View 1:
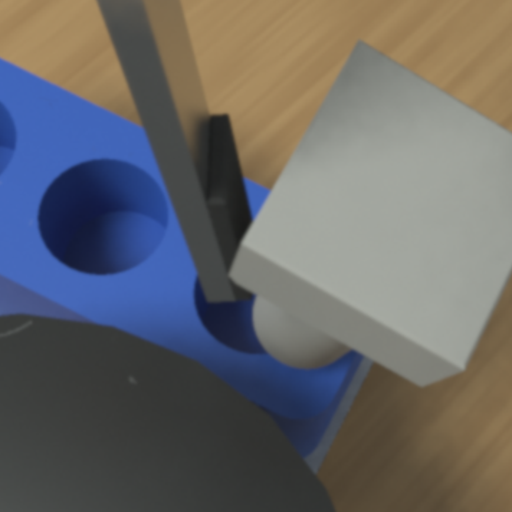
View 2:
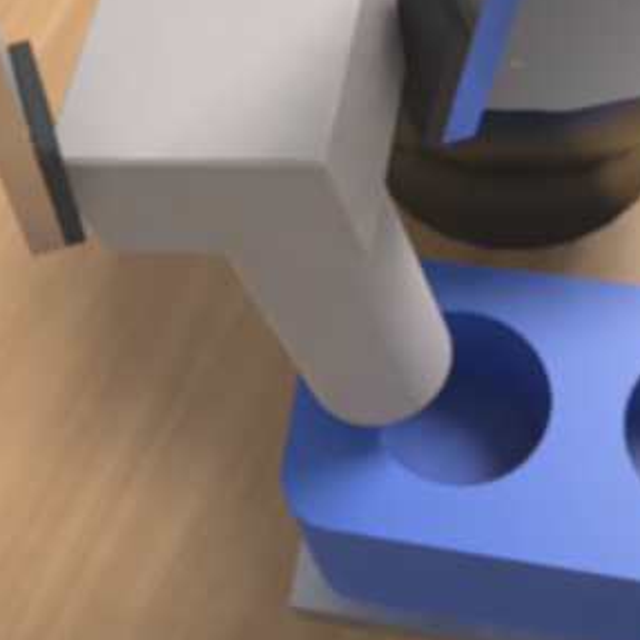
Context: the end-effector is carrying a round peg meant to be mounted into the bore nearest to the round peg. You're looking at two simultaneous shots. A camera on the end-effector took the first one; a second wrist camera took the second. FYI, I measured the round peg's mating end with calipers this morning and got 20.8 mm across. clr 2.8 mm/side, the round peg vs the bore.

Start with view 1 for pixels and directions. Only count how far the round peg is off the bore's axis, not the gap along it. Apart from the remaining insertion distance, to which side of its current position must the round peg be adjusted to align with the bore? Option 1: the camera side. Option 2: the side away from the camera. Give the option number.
2
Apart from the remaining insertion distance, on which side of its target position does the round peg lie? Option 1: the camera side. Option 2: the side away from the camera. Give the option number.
1
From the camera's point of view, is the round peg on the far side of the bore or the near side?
The near side
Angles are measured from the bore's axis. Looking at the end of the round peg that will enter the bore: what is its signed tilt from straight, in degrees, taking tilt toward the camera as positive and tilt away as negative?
-7.7°
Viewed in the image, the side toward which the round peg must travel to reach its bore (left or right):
Left
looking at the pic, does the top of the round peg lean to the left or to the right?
right
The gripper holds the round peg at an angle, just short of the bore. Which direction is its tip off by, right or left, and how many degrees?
Left, 7.7 degrees
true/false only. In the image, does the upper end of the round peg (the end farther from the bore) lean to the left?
false
